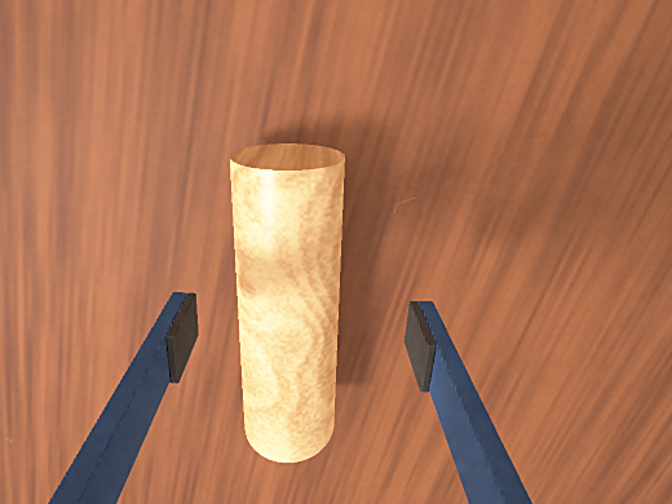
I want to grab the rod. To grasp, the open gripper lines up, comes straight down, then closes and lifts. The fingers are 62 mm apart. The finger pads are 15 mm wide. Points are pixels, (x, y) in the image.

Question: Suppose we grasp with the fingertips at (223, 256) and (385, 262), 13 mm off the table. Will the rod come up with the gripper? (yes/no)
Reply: yes
